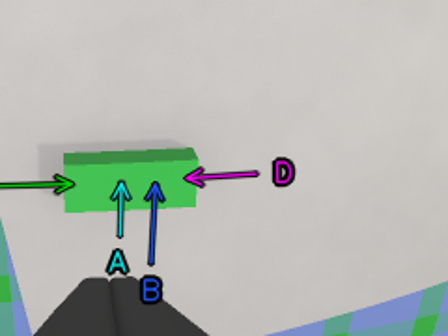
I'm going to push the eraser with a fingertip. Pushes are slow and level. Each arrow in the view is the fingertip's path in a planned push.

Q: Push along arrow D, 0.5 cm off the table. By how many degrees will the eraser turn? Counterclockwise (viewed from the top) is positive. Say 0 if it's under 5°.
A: 0

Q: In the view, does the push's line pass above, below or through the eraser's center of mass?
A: Through it

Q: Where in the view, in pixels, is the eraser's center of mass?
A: (129, 180)

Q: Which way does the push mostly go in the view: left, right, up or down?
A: left

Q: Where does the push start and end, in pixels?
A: From (256, 173) to (186, 178)
